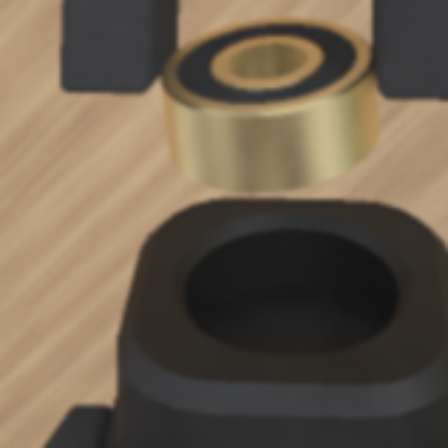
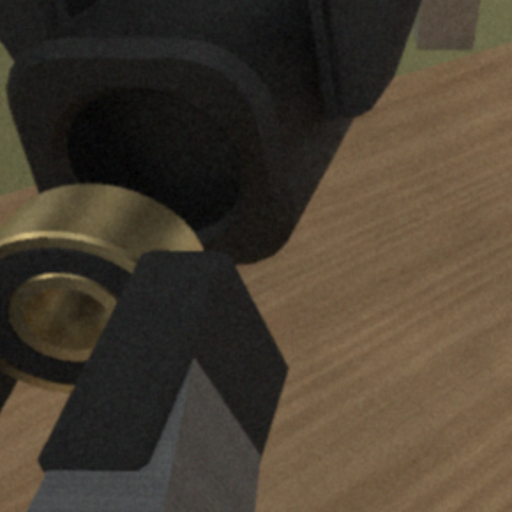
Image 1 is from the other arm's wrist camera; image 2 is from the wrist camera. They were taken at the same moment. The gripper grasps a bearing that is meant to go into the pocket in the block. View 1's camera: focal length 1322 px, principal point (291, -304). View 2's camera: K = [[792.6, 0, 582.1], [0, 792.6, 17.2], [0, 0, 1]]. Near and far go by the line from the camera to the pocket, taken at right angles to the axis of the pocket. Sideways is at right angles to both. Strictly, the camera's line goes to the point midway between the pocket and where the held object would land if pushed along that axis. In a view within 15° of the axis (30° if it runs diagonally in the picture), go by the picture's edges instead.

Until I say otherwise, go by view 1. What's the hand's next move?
Tilt the bearing's tail end 6 deg right, pivoting on its leading end. Move the bearing 1.5 mm right and 2.2 mm toward the camera. Then slide it straight in.
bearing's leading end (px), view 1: (274, 135)
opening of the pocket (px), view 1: (291, 277)
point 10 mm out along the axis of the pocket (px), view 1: (292, 167)
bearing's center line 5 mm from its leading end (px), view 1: (268, 80)
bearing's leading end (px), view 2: (106, 265)
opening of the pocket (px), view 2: (149, 171)
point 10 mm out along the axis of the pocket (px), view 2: (93, 234)
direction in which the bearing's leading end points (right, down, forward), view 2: [-0.08, -0.40, 0.91]
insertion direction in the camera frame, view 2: [0.02, -0.41, 0.91]
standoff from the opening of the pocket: 11.7 mm
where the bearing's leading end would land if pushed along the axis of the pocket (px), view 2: (169, 188)
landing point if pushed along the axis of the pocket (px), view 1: (274, 262)
